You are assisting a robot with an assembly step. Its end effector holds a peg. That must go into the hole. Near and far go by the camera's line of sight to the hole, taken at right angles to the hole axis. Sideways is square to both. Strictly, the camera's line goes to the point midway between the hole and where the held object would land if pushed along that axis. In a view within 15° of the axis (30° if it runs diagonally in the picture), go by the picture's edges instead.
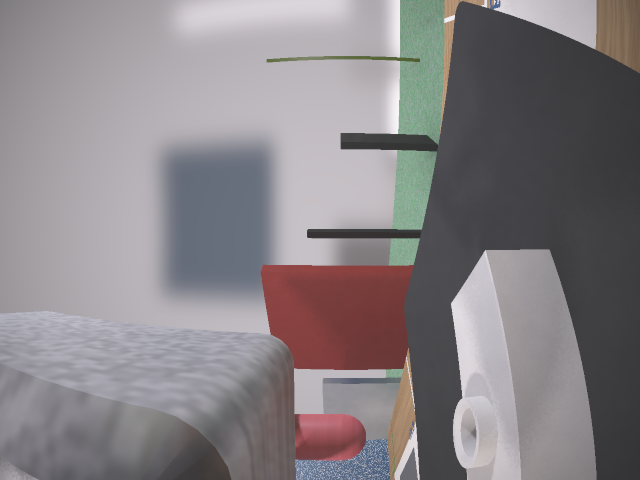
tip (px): (366, 436)
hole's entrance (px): (464, 433)
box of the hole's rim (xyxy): [456, 408, 474, 457]
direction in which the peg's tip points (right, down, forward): [0.99, -0.07, -0.12]
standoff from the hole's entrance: 39.5 mm
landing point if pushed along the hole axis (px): (461, 429)
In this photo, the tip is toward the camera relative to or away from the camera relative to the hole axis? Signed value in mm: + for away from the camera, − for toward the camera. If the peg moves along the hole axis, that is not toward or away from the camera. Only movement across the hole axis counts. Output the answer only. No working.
3.8
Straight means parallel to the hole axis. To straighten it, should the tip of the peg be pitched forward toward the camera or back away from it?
The tip should be pitched back away from the camera.
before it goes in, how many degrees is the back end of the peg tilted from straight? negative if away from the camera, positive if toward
-5°
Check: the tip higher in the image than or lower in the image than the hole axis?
higher
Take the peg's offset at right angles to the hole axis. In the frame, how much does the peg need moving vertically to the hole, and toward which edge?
1.8 mm, toward the bottom edge
